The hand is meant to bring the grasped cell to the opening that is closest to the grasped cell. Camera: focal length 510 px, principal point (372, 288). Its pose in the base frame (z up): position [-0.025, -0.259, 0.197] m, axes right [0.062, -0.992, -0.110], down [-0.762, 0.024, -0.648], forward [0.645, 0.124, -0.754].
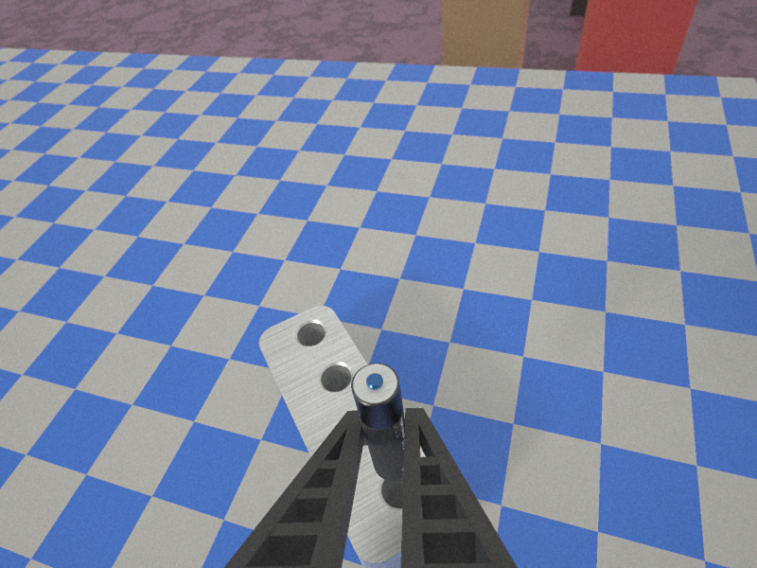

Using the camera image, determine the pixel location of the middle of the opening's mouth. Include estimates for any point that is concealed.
(399, 488)

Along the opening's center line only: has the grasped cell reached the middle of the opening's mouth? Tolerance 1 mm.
no

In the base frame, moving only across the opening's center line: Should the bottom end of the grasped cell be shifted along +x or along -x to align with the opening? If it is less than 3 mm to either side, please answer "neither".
neither

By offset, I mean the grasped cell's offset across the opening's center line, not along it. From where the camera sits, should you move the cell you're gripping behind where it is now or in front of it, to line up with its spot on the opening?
Behind

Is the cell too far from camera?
No

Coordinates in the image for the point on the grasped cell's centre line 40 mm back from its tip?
(376, 392)

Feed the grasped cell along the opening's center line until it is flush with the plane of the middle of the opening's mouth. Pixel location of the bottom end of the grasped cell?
(398, 493)

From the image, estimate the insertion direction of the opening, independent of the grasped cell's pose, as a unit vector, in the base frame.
[0.00, 0.00, -1.00]

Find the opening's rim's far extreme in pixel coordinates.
(395, 470)

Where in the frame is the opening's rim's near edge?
(403, 507)

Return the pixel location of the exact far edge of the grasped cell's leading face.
(388, 445)

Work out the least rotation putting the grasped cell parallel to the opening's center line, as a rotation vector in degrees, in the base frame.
[0, 0, 0]

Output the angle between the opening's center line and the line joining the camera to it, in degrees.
19.5 degrees

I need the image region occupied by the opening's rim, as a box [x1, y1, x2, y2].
[381, 470, 417, 507]

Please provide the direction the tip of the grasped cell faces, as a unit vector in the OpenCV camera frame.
[0.11, 0.65, 0.75]

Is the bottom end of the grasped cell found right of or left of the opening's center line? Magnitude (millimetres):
left, 0.5 mm

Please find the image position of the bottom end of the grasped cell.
(392, 462)
